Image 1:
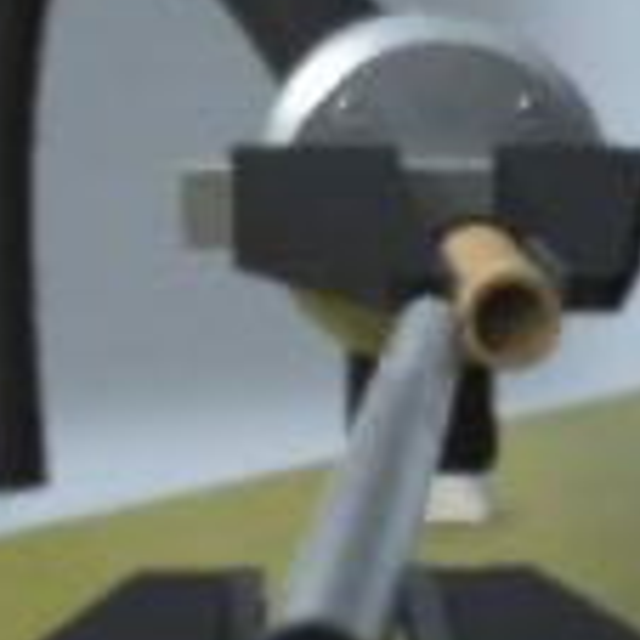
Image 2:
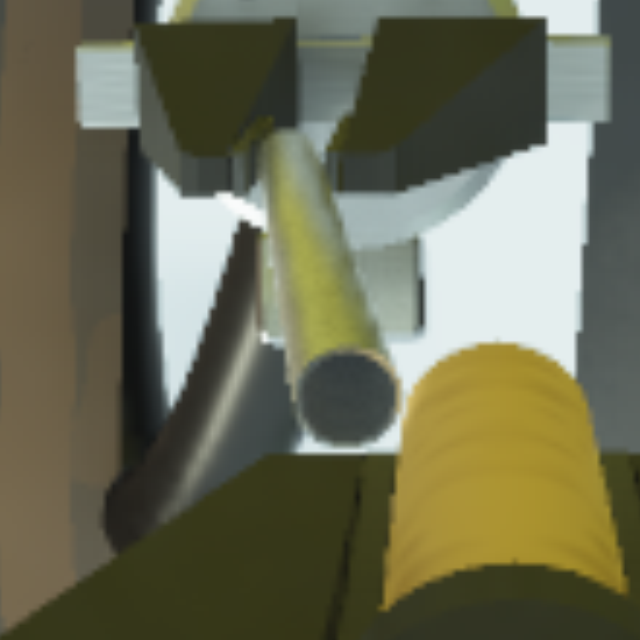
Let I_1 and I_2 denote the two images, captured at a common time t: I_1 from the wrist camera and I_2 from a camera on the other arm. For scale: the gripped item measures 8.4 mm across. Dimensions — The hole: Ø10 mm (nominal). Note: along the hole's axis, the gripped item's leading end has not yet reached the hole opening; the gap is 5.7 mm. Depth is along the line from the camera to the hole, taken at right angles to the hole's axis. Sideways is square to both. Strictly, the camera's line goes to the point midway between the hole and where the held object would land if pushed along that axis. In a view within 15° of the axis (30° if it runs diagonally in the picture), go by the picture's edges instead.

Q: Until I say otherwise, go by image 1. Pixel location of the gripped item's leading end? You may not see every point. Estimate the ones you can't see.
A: (430, 331)
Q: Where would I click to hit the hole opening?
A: (511, 321)
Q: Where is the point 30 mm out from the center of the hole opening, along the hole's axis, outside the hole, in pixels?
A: (557, 392)
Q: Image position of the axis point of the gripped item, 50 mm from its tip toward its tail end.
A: (382, 480)
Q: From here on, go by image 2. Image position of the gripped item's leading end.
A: (348, 398)
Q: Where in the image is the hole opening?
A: (496, 427)
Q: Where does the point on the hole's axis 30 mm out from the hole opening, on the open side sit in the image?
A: (489, 293)
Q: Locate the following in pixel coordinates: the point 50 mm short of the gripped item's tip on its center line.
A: (303, 224)
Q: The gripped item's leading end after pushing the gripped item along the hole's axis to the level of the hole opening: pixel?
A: (341, 430)
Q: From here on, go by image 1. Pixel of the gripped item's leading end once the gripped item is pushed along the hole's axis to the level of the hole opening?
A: (426, 320)
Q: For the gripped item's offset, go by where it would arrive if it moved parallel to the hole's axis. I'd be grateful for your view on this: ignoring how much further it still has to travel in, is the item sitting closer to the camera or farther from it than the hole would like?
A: closer
